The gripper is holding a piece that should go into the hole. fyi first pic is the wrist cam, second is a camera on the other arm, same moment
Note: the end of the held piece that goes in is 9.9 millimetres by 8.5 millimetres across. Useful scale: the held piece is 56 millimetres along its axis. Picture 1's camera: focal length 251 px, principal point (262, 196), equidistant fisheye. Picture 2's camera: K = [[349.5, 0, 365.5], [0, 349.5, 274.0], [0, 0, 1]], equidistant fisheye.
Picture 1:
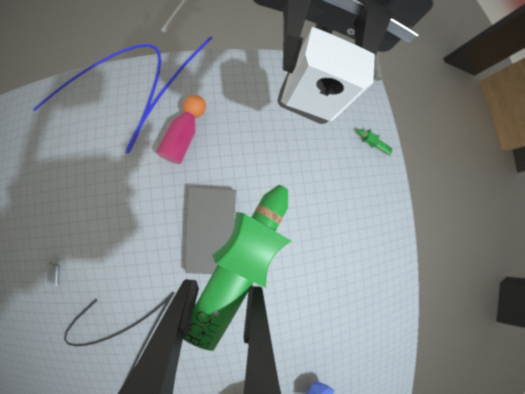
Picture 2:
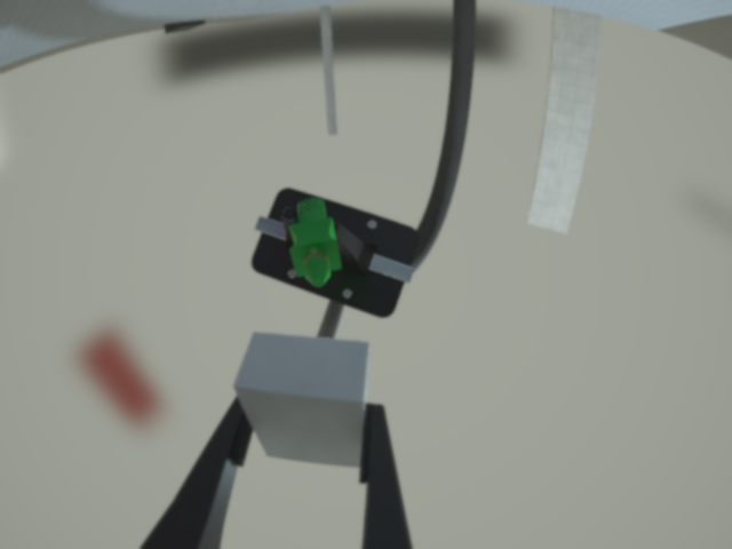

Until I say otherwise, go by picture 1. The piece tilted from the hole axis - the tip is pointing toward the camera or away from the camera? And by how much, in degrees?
Away, 3 degrees
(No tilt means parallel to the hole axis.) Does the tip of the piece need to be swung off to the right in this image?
No.
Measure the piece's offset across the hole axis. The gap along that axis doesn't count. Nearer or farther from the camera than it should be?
farther
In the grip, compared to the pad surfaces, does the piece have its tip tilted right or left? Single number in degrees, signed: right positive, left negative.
+25
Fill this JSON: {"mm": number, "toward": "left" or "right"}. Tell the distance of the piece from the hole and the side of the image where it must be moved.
{"mm": 7.5, "toward": "right"}
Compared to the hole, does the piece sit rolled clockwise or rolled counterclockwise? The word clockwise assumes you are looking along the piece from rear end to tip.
Clockwise
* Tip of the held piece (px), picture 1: (283, 187)
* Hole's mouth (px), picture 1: (330, 86)
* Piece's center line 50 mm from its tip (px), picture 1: (205, 328)
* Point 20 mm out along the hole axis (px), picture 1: (320, 137)
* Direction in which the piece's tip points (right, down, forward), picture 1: [0.48, -0.86, 0.17]
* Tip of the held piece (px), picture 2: (318, 282)
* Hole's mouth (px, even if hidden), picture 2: (320, 394)
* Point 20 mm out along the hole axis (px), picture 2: (330, 337)
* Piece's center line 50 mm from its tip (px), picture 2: (311, 210)
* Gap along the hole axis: 0.0370 m
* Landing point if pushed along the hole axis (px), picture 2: (293, 377)
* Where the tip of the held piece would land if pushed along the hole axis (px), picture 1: (307, 89)
